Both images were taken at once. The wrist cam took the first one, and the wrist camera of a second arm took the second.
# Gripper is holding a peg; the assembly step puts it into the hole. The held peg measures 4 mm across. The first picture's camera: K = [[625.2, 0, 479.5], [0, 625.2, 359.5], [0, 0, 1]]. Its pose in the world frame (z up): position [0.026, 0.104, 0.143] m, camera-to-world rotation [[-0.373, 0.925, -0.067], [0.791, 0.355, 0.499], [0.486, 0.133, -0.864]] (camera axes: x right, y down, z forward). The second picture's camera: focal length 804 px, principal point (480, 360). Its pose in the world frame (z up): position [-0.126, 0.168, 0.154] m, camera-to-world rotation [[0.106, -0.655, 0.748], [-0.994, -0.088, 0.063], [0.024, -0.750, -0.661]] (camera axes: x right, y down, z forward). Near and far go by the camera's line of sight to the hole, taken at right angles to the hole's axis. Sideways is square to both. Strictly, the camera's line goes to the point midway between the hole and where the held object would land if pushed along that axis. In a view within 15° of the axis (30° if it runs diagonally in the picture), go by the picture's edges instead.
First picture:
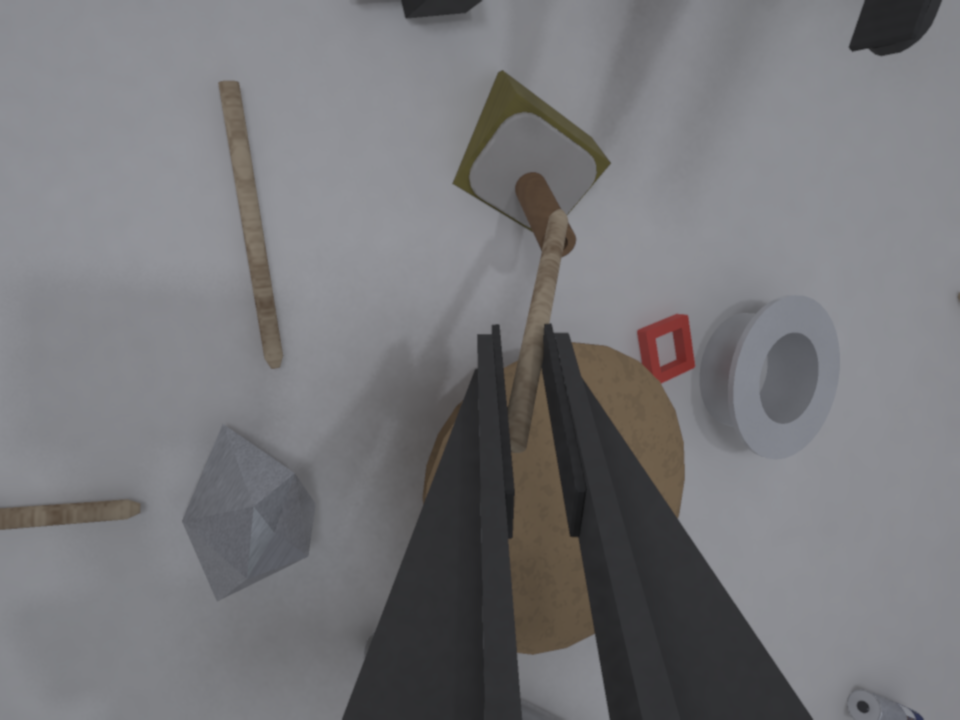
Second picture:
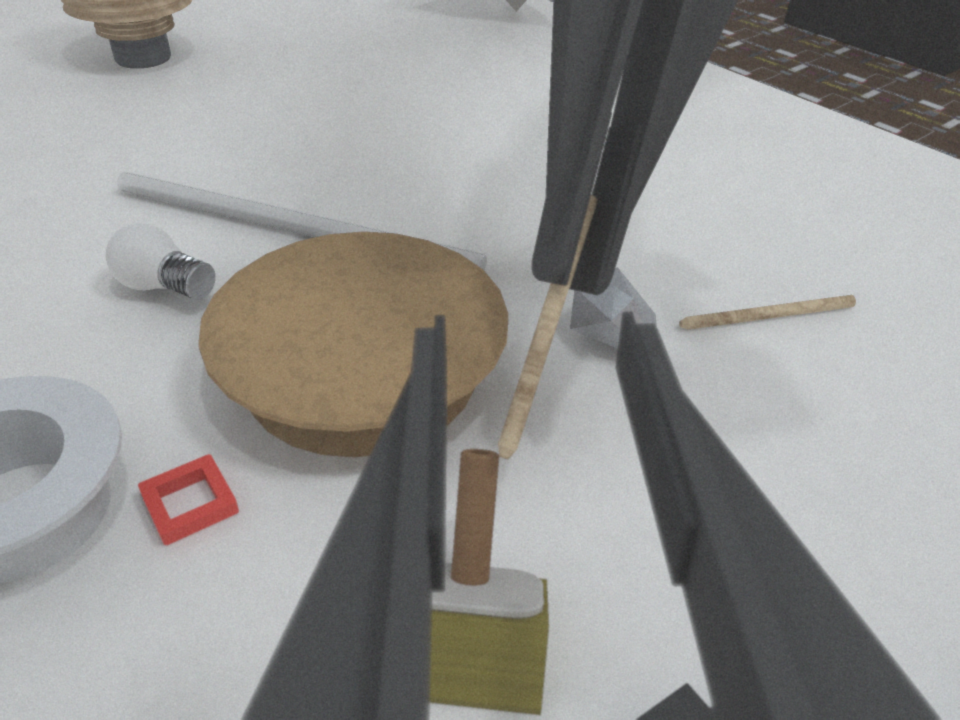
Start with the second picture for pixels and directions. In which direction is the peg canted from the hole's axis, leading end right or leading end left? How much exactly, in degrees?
Left, 13 degrees
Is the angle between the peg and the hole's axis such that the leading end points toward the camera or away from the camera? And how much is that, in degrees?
Toward, 18 degrees
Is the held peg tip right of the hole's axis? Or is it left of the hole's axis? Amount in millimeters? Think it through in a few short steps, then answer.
Leading end at (503, 458), hole at (480, 452)
Gap along the axis ≈ 0.5 mm
Pushed straight in, it lands at (503, 460)
Its miss has a component of 23.9 px right
Scale that way ≈ 4.9 px/mm
Offset = 23.9 / 4.9 = 4.9 mm
So: Right, 4.9 mm
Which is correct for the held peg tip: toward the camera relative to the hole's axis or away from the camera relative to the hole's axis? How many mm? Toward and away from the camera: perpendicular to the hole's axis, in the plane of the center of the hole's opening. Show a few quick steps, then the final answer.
The second picture: leading end at (503, 458), hole at (480, 452)
The first picture: leading end at (559, 213), hole at (558, 243)
Let g be the gap along the axis, d the offset away from the second picture's camera, and s the offset to the right in the second picture
s ≈ 4.9 mm
In the second picture it looks -0.7 mm out along the axis: 0.98 g + 0.2 d = -0.7
In the first picture it looks 3.0 mm across the axis (right is positive): -0.88 d - 0.48 s = 3.0
Solving: g = 0.5 mm, d = -6.1 mm
So: Toward, 6.1 mm
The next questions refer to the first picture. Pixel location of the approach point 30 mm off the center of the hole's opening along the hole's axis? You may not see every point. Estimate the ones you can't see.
(601, 329)
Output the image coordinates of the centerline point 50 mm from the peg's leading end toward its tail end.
(522, 398)
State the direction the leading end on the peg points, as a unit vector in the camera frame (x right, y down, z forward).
[0.20, -0.74, 0.65]
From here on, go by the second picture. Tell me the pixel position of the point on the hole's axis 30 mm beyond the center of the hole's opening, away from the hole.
(492, 308)
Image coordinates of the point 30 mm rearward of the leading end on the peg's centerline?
(548, 321)
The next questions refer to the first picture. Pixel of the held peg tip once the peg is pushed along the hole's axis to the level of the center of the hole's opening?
(559, 212)
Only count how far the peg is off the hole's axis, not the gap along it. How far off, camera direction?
7.2 mm too close to the camera.
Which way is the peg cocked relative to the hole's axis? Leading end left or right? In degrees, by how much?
Right, 22 degrees
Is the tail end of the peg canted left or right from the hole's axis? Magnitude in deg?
Left, 22 degrees
